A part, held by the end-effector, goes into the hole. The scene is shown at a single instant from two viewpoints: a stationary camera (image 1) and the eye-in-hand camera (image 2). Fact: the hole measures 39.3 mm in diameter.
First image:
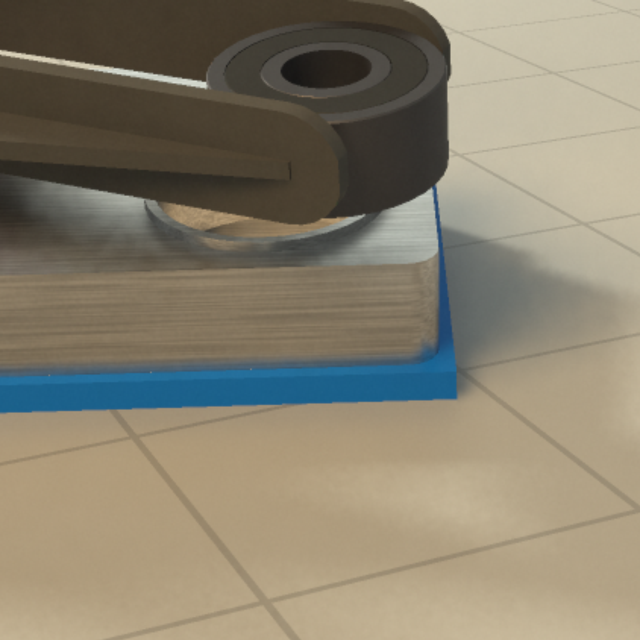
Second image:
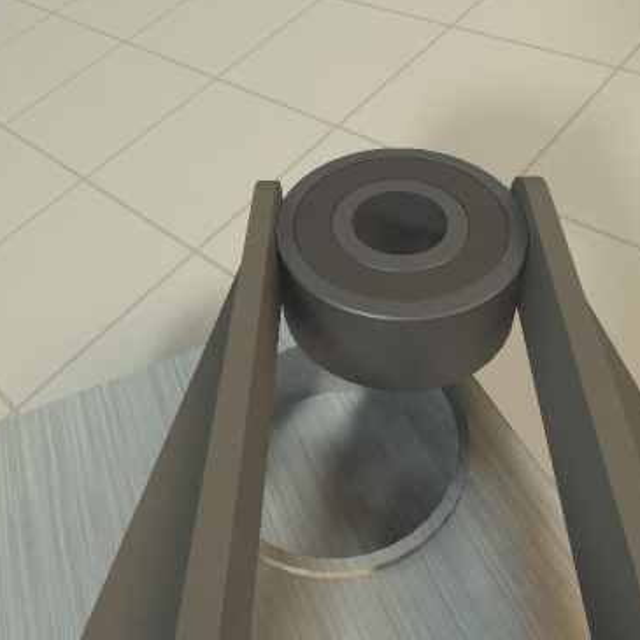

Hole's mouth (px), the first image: (266, 184)
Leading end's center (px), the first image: (331, 161)
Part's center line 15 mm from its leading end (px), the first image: (326, 77)
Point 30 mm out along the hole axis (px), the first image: (256, 22)
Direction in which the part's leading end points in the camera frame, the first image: [0.04, 0.83, 0.56]
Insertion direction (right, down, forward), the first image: [0.02, 0.85, 0.53]
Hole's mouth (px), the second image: (334, 434)
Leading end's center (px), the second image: (396, 294)
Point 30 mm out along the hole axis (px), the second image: (318, 312)
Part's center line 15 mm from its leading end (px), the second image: (399, 228)
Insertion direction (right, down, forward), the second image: [0.09, 0.74, 0.66]
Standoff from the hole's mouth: 12.7 mm
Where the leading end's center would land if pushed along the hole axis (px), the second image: (397, 342)
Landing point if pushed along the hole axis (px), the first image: (334, 229)
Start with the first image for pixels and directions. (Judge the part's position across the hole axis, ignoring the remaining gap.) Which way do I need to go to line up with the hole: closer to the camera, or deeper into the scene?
Deeper into the scene.
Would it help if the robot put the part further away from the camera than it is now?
Yes
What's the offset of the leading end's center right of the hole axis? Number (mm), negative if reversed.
11.3
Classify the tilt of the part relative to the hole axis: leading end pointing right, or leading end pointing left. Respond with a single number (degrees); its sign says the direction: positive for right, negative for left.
1
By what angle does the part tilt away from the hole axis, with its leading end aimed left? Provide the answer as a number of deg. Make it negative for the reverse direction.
-1
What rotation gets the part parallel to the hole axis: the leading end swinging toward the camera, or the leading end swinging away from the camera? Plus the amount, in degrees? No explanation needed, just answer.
Toward, 2°
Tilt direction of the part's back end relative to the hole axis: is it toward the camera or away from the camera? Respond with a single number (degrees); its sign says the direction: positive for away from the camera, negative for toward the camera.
-2
